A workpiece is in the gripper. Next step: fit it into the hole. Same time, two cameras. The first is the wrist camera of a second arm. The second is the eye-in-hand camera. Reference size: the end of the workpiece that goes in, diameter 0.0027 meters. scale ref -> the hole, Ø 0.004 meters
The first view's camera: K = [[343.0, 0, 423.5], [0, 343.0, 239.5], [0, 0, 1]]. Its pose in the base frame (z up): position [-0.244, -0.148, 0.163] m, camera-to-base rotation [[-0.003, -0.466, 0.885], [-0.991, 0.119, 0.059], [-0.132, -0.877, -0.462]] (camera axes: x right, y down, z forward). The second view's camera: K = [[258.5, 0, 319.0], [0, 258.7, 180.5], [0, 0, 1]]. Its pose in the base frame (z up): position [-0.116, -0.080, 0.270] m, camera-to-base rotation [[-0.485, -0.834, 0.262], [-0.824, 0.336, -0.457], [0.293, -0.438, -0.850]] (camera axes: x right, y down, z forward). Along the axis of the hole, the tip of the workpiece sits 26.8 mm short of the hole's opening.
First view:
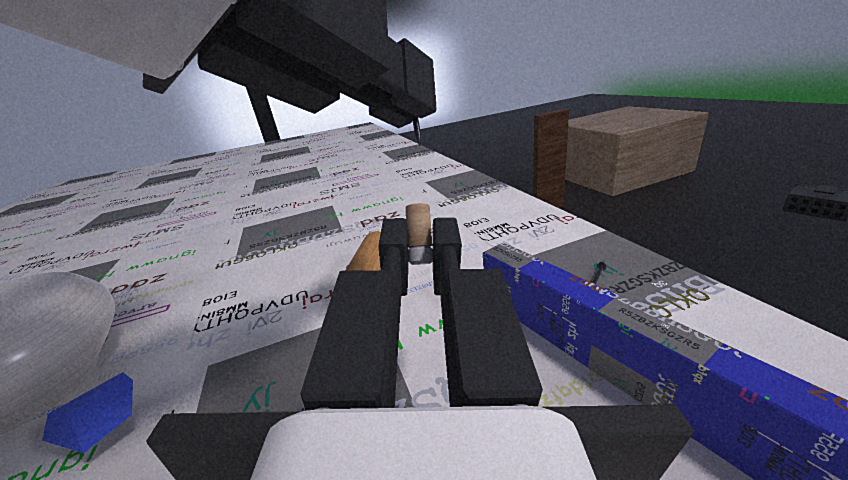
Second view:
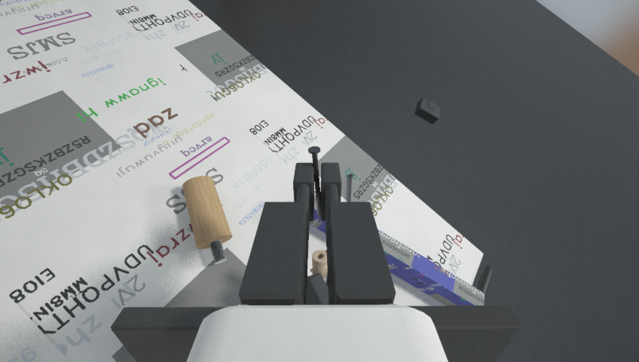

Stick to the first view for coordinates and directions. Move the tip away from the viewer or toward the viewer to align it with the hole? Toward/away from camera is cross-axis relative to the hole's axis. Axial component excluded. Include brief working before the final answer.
The first view: tip at (419, 146), hole at (417, 205)
The second view: tip at (320, 218), hole at (319, 255)
Let g be the gap along the axis, d the offset away from the first view's camera, and s the offset to the right in the first view
s ≈ 2.7 mm
In the first view it looks 25.4 mm out along the axis: 0.98 g - 0.22 d = 25.4
In the second view it looks 21.1 mm out along the axis: 0.67 g + 0.58 d + 0.47 s = 21.1
Solving: g = 26.7 mm, d = 3.4 mm
Final answer: toward
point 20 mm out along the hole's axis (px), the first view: (414, 158)
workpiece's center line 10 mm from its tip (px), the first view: (416, 124)
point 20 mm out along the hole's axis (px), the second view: (320, 231)
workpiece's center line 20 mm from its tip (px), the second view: (317, 191)
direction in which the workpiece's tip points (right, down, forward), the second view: [0.07, 0.81, 0.59]
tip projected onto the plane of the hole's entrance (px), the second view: (320, 250)
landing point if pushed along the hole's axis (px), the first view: (424, 207)
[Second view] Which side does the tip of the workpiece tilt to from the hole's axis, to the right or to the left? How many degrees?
4° right
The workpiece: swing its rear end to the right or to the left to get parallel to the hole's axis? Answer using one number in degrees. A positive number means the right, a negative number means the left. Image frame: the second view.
4
